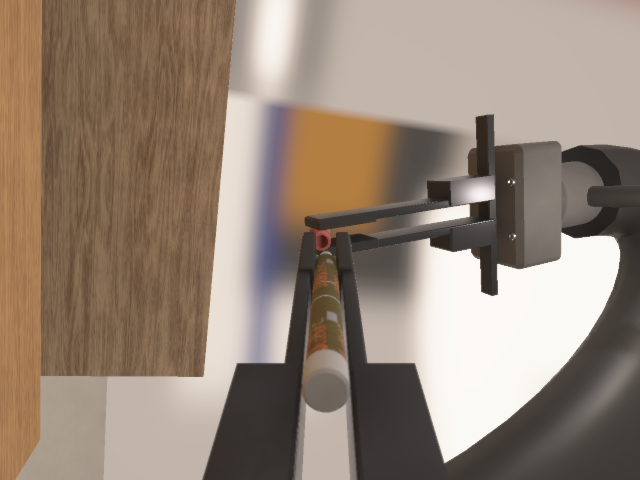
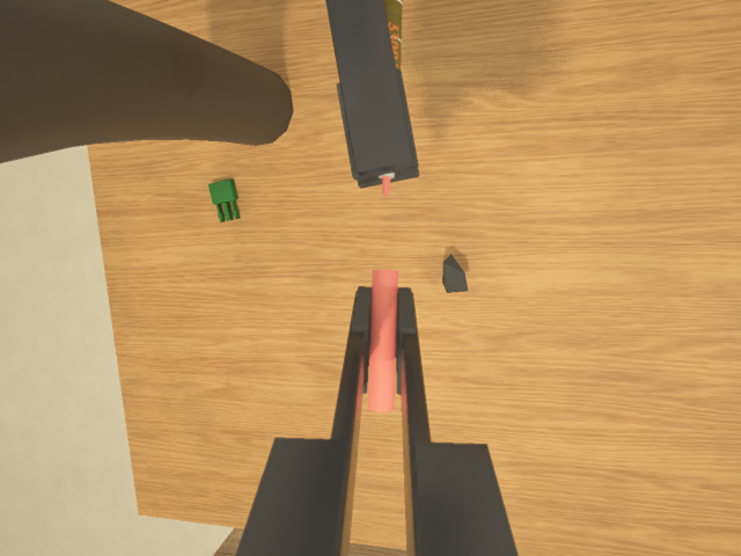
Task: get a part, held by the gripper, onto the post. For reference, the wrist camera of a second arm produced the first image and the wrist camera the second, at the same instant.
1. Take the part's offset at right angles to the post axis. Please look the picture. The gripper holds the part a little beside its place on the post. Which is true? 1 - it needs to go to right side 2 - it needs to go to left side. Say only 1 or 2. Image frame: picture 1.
1
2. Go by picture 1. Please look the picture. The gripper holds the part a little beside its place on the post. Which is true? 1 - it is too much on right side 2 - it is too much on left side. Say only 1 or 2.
2
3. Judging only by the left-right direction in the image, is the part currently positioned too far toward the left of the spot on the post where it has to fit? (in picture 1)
Yes
